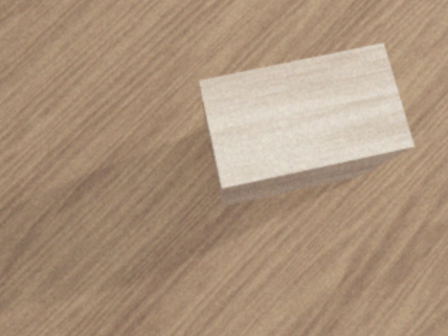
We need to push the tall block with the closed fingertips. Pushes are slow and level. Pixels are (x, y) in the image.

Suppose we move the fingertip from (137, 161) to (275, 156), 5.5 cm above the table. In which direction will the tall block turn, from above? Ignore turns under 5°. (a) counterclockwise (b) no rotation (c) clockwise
a

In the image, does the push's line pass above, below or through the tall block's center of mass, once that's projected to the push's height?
Below it

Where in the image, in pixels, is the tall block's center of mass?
(292, 135)
